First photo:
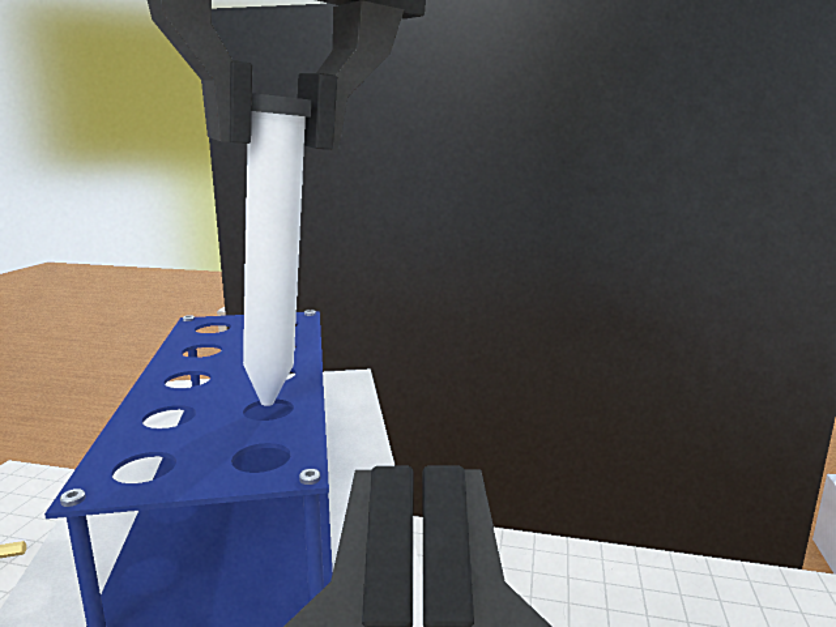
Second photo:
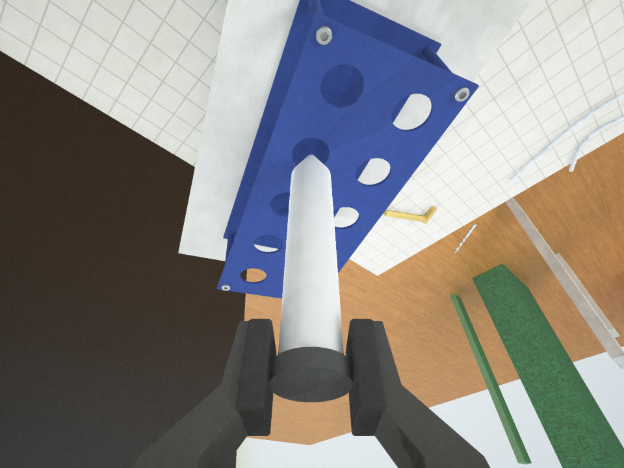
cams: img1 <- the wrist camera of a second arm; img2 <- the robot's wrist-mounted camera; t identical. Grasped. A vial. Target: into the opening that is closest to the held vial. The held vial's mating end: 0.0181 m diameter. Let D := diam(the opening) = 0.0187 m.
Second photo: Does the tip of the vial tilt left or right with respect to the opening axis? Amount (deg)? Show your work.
Tip at [311, 158]
50 mm back along its center line: [311, 228]
If it were straight, that would be at [321, 234]
The difference has a component of 9.1 px left
At about 2.57 px/mm, that's 9.1 / 2.57 = 3.5 mm
Its back end leans asin(3.5 / 50) = 4° that way, so its tip points right
Answer: right, 4°
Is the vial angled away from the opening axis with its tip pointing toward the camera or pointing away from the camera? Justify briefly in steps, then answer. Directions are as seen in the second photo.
Tip at [311, 158]
50 mm back along its center line: [311, 228]
If it were straight, that would be at [321, 234]
The difference has a component of 6.7 px toward the camera
At about 1.74 px/mm, that's 6.7 / 1.74 = 3.9 mm
Its back end leans asin(3.9 / 50) = 4° that way, so its tip points away from the camera
Answer: away
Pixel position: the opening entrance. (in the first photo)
[268, 409]
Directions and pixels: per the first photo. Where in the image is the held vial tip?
[267, 403]
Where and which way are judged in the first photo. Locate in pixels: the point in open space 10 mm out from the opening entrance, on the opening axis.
[266, 385]
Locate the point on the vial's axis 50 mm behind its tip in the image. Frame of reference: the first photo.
[271, 275]
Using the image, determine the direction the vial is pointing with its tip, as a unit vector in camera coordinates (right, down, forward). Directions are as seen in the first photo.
[-0.11, 0.95, 0.30]
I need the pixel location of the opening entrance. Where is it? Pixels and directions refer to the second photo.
[310, 154]
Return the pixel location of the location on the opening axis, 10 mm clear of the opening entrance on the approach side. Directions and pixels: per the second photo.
[312, 166]
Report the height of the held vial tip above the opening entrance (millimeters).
2.2 mm
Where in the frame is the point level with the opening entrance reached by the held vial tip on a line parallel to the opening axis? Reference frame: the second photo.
[310, 156]
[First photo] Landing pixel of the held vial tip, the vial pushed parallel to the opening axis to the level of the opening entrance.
[267, 408]
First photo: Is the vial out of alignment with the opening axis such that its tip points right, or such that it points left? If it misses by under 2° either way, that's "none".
left
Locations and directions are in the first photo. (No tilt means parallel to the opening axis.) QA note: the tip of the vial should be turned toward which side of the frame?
Right
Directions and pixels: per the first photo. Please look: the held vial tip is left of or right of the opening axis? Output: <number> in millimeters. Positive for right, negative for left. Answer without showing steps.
-0.3
